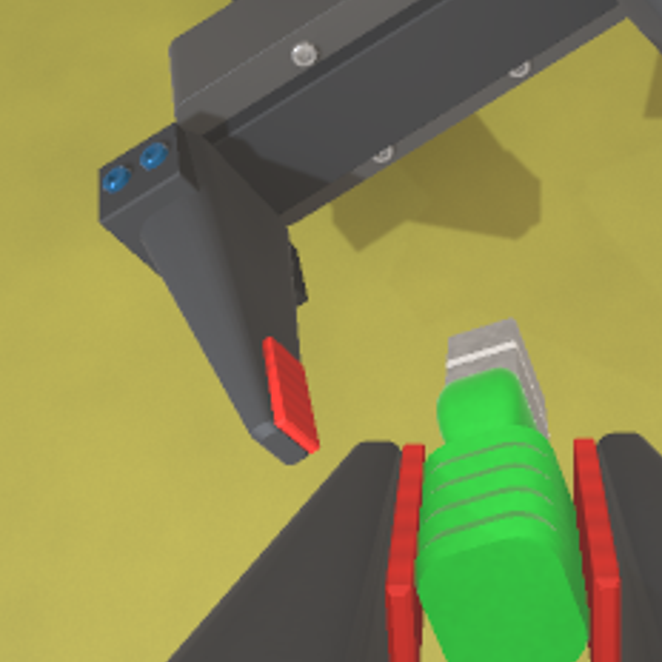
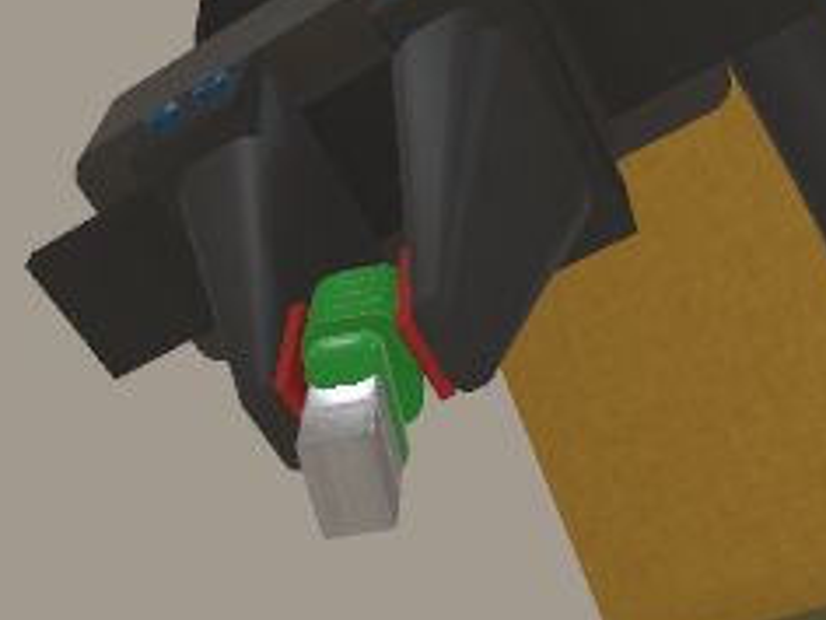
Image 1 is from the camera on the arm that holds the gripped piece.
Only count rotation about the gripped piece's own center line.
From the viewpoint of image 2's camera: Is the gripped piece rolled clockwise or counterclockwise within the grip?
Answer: clockwise

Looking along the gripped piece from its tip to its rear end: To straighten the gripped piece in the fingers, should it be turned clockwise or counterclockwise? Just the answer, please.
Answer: counterclockwise

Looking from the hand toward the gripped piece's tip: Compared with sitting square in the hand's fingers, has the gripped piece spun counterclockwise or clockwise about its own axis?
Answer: counterclockwise
